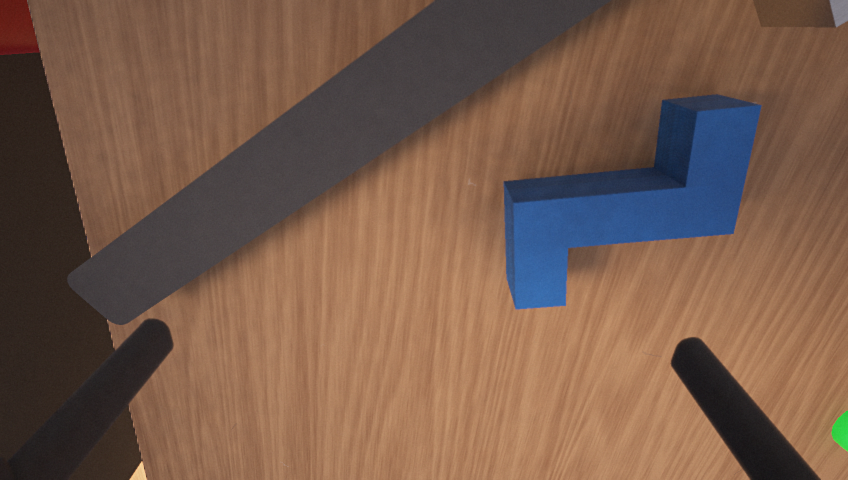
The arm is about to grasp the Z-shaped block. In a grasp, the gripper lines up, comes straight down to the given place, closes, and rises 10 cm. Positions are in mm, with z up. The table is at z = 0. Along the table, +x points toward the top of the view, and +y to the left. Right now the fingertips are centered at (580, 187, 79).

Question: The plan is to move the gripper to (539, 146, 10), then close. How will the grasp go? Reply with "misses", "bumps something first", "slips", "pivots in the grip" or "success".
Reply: misses
